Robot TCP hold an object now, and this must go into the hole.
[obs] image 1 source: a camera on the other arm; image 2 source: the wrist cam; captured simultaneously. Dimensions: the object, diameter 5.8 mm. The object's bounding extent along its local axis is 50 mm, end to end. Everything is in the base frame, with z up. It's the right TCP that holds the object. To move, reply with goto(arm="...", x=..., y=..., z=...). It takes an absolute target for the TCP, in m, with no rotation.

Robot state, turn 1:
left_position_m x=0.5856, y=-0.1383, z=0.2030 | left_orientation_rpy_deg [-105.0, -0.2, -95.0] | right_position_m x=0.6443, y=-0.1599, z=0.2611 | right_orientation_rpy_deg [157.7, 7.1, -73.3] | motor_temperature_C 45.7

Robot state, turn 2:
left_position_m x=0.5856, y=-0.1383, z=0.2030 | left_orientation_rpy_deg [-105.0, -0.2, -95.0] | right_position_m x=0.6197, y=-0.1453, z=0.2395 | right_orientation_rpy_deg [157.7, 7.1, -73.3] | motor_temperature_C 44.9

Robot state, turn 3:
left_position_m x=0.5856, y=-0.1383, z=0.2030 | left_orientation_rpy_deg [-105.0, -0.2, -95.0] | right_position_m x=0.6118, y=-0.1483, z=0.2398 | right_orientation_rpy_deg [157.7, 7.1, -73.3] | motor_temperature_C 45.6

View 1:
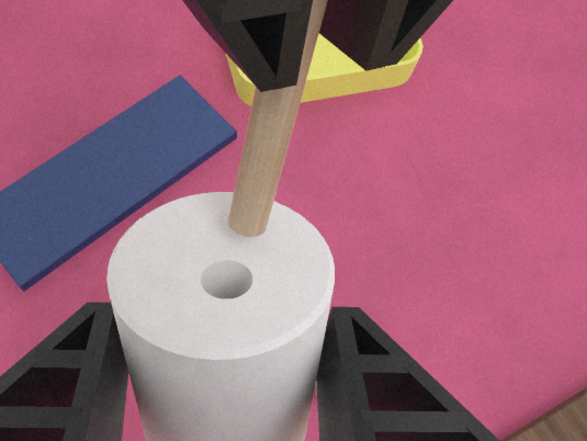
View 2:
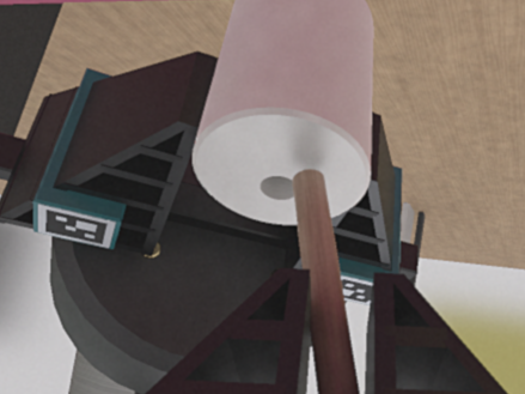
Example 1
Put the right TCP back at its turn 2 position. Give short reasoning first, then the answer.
Now at x=0.6118, y=-0.1483, z=0.2398
Move by x=0.0079, y=0.0030, z=-0.0003
x: 0.6118 + 0.0079 = 0.6197
y: -0.1483 + 0.0030 = -0.1453
z: 0.2398 - 0.0003 = 0.2395
Final answer: goto(arm="right", x=0.6197, y=-0.1453, z=0.2395)
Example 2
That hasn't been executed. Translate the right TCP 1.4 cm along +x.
goto(arm="right", x=0.6258, y=-0.1483, z=0.2398)
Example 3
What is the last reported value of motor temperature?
45.6 C
